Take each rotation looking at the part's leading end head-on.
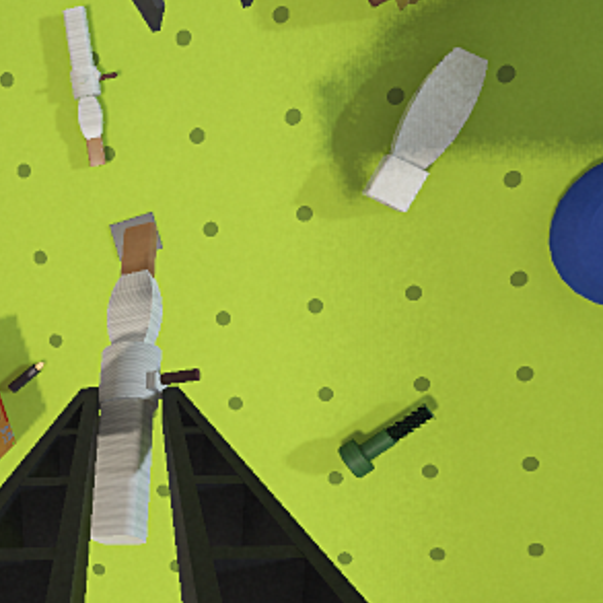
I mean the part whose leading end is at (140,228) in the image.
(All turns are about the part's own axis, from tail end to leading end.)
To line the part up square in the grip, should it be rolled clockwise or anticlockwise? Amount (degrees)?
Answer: 27° anticlockwise

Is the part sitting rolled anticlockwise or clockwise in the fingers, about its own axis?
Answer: Clockwise
